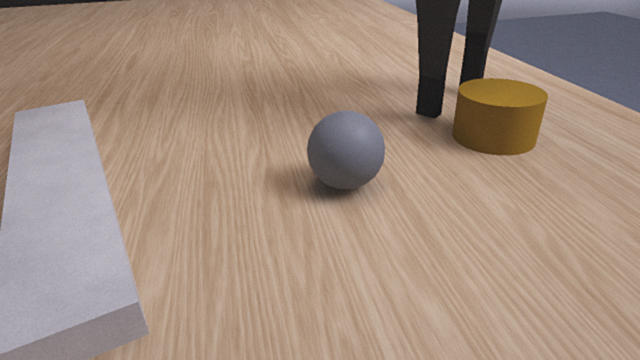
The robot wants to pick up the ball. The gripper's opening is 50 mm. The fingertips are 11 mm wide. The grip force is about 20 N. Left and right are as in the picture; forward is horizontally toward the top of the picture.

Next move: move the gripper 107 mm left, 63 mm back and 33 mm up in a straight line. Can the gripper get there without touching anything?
Yes
